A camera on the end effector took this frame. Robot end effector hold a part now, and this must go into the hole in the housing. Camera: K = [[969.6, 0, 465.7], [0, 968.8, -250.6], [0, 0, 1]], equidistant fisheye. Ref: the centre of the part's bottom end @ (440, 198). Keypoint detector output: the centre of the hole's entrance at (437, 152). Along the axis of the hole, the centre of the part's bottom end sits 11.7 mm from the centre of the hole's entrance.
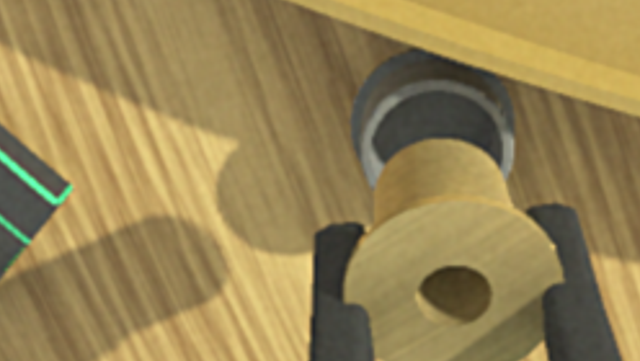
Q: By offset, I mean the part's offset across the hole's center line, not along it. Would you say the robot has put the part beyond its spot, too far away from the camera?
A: Yes
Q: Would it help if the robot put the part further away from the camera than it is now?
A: No
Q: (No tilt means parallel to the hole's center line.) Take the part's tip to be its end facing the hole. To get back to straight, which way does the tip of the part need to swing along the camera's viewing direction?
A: Away from the camera
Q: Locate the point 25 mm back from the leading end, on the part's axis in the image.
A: (452, 277)
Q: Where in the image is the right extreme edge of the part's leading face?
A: (505, 188)
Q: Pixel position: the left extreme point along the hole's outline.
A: (371, 161)
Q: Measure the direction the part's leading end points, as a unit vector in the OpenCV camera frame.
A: [-0.08, 0.03, 1.00]
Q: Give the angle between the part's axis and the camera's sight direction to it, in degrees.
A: 25 deg
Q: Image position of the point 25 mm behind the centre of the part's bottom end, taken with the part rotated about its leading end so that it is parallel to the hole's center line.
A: (451, 270)
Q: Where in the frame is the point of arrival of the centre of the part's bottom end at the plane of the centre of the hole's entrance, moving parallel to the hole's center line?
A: (436, 171)
